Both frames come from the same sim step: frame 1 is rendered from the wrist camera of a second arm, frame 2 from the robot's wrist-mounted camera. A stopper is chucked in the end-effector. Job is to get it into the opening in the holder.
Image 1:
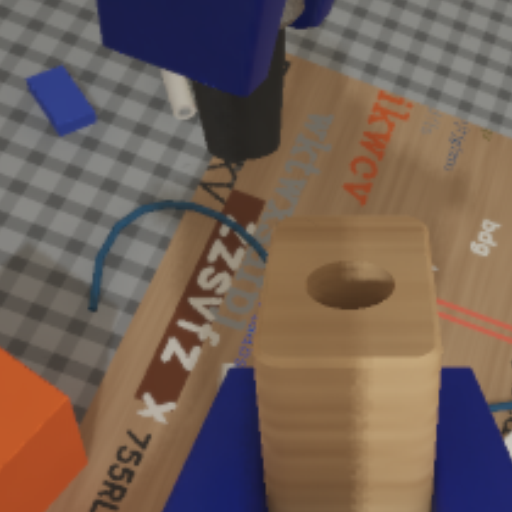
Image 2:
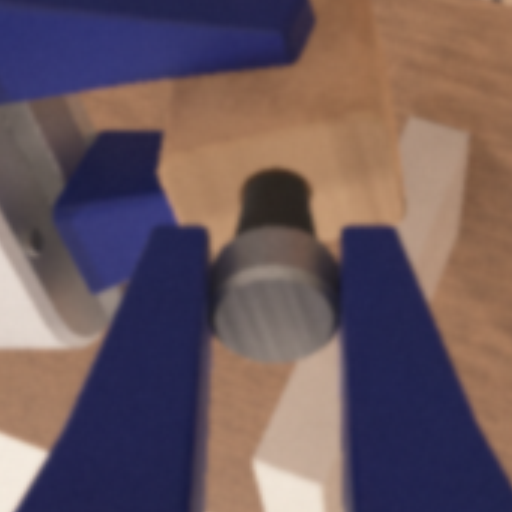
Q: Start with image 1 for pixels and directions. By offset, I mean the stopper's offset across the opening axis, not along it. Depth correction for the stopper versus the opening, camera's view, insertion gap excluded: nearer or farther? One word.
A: nearer
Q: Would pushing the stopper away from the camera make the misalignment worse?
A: Yes
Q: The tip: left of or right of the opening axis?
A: left
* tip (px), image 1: (243, 144)
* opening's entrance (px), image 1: (350, 284)
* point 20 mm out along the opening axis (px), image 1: (348, 135)
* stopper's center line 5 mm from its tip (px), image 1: (240, 103)
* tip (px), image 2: (276, 198)
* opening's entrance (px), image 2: (276, 198)
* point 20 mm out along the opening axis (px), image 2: (275, 286)
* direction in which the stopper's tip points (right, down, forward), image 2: [-0.02, -0.63, 0.78]
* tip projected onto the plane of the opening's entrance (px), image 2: (277, 126)
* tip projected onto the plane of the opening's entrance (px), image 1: (254, 268)
